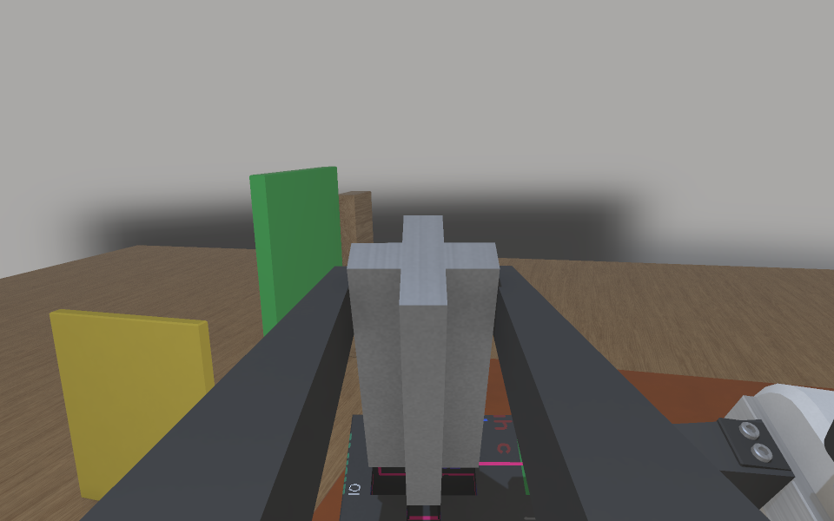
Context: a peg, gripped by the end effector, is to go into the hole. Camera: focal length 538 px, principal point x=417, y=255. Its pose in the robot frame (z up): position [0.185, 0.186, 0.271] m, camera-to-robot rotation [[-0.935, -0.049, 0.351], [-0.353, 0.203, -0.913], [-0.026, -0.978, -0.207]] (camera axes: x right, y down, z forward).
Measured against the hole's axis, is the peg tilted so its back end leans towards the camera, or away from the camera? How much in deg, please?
0°
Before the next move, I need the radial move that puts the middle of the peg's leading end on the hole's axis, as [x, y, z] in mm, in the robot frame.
[0.0, 0.0, 0.0]
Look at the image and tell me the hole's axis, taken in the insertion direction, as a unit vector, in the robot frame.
[0.16, -0.39, -0.91]
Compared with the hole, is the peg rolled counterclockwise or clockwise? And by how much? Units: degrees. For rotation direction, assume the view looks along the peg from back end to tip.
0°
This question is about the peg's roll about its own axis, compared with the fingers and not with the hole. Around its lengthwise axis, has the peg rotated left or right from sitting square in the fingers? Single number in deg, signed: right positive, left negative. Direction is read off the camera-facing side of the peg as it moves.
0
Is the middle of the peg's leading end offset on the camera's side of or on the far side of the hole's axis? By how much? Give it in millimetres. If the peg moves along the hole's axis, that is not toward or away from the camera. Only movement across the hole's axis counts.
0.0 mm
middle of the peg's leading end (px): x=423, y=453
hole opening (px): x=423, y=479
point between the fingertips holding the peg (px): x=423, y=287
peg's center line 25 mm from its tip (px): x=423, y=382
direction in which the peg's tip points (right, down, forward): [0.01, 0.80, 0.60]
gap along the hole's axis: 11.3 mm
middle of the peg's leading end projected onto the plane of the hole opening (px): x=423, y=479
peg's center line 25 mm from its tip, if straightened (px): x=423, y=382
